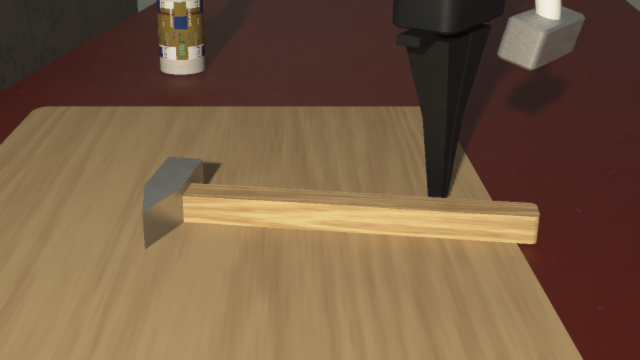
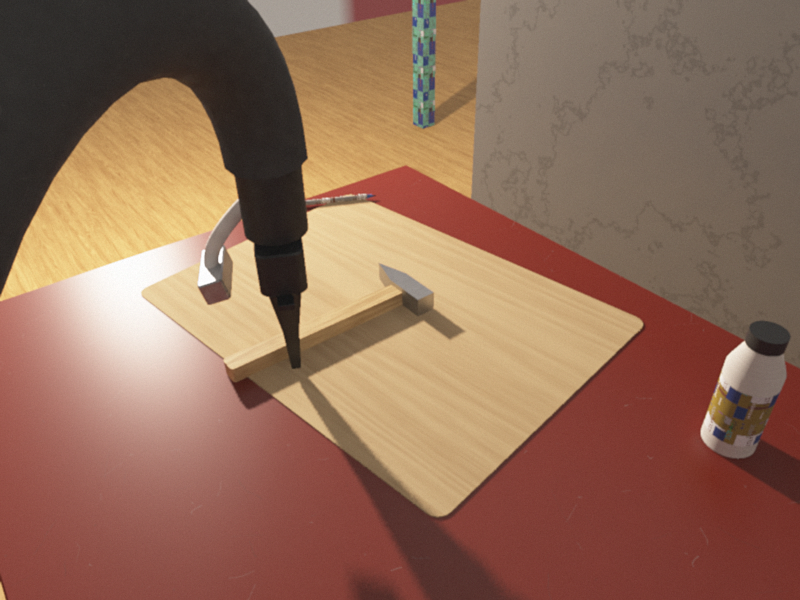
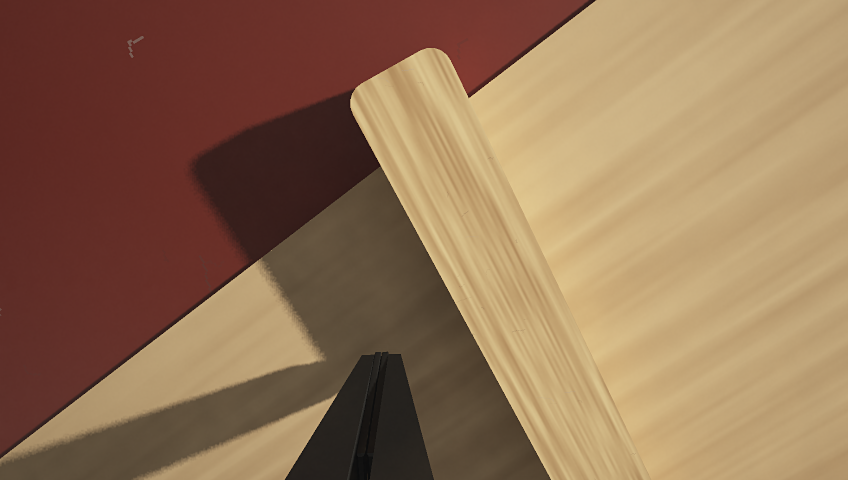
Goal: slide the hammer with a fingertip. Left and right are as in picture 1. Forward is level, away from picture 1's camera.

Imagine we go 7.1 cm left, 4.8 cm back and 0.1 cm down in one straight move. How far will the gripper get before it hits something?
About 2.7 cm
